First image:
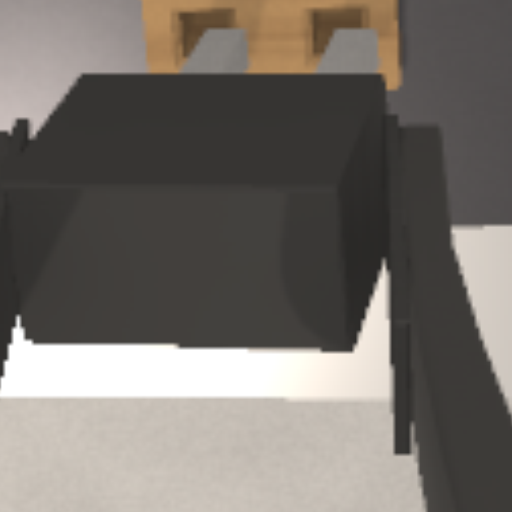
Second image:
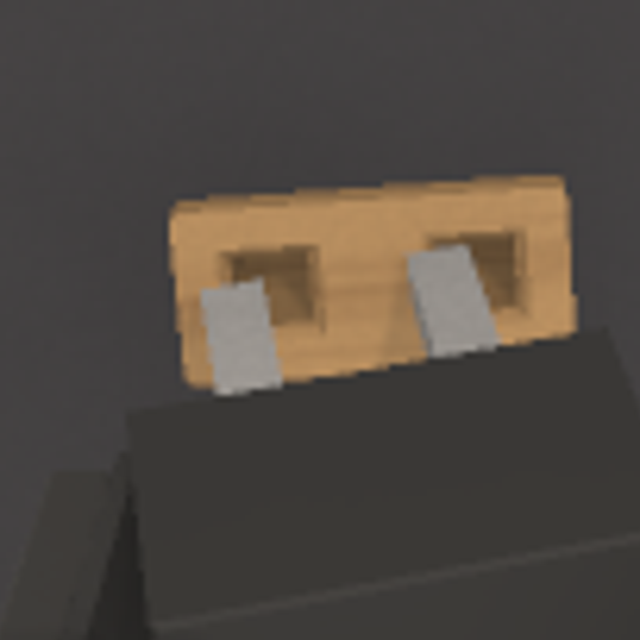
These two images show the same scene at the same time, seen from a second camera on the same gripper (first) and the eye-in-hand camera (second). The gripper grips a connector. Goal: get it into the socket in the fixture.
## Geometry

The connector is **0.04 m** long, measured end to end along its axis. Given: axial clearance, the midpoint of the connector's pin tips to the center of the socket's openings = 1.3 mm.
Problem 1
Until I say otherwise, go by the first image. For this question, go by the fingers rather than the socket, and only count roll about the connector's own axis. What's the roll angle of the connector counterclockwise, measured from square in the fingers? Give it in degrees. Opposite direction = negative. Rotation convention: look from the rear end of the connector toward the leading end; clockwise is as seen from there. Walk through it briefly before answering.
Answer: Across its leading end, its midline runs from (209, 47) to (377, 46)
Square in the fingers, that would run from (208, 41) to (378, 52)
So it's rolled about 4° counterclockwise
=> 4
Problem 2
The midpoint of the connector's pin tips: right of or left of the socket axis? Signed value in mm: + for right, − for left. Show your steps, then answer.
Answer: Leading end at (292, 47), socket at (270, 38)
Gap along the axis ≈ 1.3 mm
Pushed straight in, it lands at (293, 40)
Its miss has a component of 23.2 px right
Scale that way ≈ 11.06 px/mm
Offset = 23.2 / 11.06 = 2.1 mm
=> 2.1
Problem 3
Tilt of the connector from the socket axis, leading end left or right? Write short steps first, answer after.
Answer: Leading end at (292, 47)
30 mm back along its center line: (208, 204)
If it were straight, that would be at (260, 233)
The difference has a component of 55.9 px left
At about 13.12 px/mm, that's 55.9 / 13.12 = 4.3 mm
Its rear end leans asin(4.3 / 30) = 8° that way, so its leading end points right
=> right
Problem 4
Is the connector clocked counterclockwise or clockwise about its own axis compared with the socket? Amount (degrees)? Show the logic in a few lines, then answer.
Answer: Across its leading end, its midline runs from (209, 47) to (377, 46)
Matched to the socket, that would run from (208, 43) to (378, 50)
So it's rolled about 3° counterclockwise
=> counterclockwise, 3°
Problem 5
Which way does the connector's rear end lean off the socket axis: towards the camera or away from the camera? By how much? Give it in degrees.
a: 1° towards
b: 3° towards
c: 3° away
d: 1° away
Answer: b
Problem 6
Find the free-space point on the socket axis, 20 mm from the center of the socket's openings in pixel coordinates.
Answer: (247, 153)
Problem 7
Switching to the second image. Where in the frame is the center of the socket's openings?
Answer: (374, 287)
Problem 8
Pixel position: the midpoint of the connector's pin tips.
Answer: (337, 294)
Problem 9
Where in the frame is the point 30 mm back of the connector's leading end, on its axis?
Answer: (408, 577)
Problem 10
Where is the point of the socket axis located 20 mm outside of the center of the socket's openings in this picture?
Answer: (372, 441)
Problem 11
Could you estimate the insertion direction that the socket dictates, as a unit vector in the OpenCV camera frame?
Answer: [-0.05, -0.32, 0.94]
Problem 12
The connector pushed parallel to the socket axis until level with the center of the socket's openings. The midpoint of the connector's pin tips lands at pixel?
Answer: (338, 285)
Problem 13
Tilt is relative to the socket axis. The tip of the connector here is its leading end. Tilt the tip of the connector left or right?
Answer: Right
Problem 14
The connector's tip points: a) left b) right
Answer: a
